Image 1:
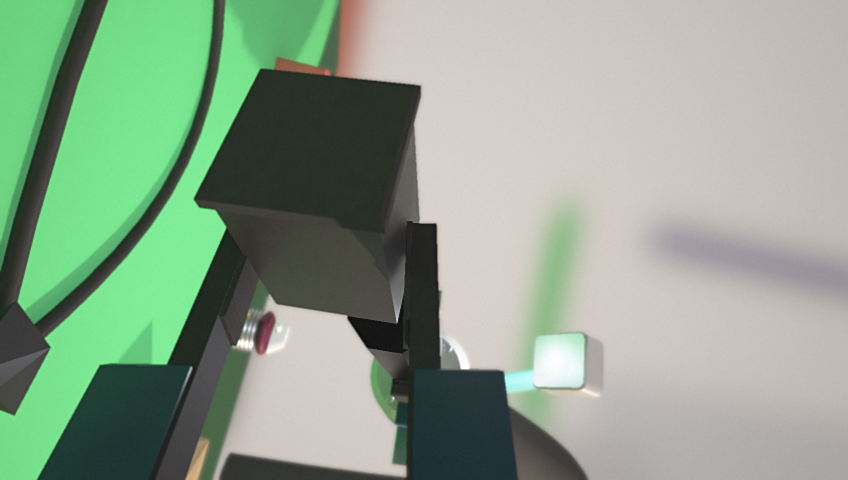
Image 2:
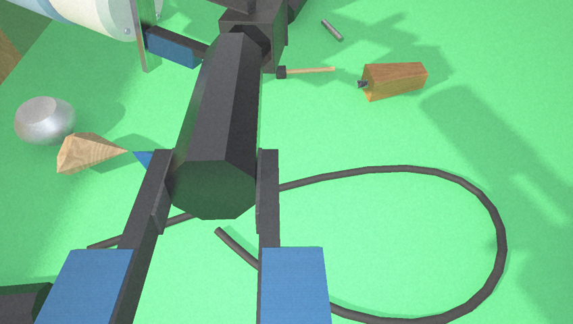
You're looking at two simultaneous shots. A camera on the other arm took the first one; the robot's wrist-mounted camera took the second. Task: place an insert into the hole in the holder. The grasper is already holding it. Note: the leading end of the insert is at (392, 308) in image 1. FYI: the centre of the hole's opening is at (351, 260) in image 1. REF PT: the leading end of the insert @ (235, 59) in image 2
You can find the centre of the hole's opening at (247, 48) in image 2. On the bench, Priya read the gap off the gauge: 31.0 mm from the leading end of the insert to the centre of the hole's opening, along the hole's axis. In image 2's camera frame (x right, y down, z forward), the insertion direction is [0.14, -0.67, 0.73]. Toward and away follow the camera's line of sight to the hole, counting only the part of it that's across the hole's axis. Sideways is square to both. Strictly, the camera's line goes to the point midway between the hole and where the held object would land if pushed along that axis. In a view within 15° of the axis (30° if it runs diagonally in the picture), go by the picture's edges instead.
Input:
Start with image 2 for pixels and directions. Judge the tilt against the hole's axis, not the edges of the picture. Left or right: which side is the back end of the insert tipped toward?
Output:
Right
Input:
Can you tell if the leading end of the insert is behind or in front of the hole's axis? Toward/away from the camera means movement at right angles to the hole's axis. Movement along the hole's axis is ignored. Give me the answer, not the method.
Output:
In front
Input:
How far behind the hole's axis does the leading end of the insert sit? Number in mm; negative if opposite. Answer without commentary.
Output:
-8.0
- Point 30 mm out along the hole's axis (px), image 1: (365, 307)
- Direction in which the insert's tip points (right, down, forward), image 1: [-0.05, -0.37, -0.93]
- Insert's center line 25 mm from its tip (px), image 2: (230, 84)
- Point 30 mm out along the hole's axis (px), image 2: (234, 73)
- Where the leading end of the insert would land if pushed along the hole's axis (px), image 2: (248, 34)
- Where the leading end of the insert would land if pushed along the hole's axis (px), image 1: (383, 260)
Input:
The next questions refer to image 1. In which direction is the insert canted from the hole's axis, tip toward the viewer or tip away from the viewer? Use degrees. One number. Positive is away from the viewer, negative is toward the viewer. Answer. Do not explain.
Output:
-9
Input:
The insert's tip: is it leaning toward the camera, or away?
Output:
toward
